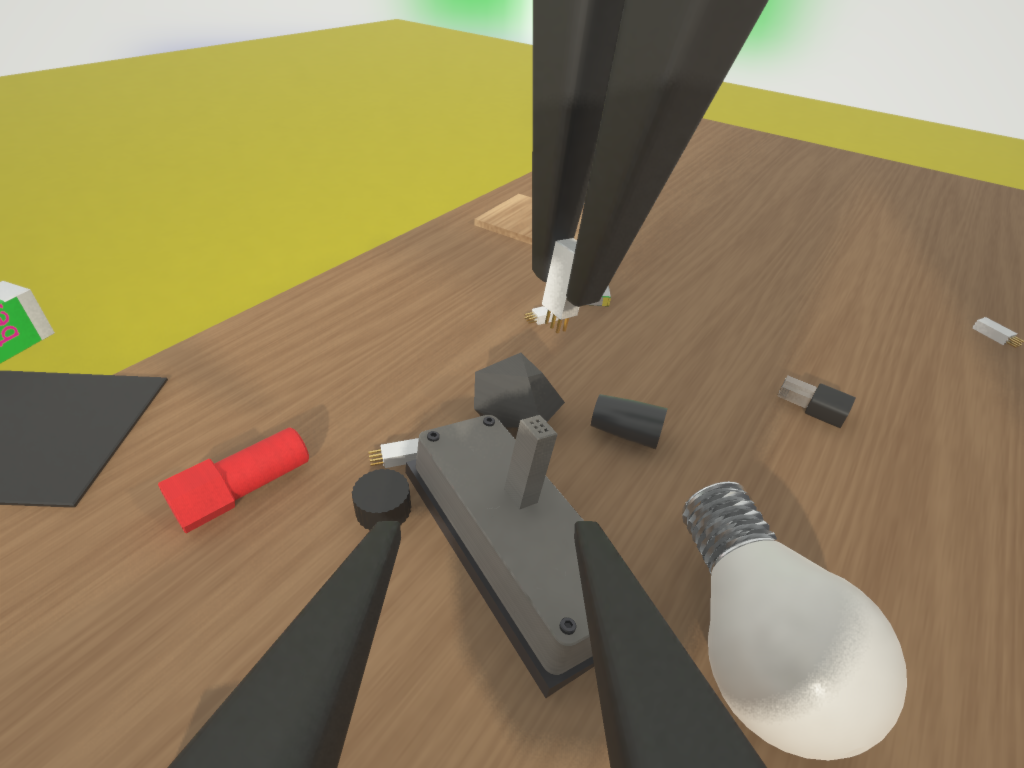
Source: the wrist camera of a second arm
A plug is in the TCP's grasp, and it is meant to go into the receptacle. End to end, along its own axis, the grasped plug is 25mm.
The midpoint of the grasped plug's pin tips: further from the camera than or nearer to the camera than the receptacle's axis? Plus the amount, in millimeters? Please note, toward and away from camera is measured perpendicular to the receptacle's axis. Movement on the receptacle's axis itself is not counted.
Nearer, 10.0 mm
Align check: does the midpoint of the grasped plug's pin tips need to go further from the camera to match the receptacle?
Yes
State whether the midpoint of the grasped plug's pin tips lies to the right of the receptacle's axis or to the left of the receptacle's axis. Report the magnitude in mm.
Left, 2.8 mm
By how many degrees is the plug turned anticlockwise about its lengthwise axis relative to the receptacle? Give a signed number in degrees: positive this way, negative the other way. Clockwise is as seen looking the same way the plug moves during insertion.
3.5
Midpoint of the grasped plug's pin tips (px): [555, 327]
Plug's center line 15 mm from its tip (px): [566, 280]
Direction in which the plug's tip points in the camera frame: [-0.16, 0.78, 0.61]
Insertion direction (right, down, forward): [-0.17, 0.80, 0.57]
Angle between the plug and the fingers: 0.0°
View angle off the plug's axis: 59.0°
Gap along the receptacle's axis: 44.5 mm
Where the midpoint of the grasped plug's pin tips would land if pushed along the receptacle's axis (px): [526, 442]
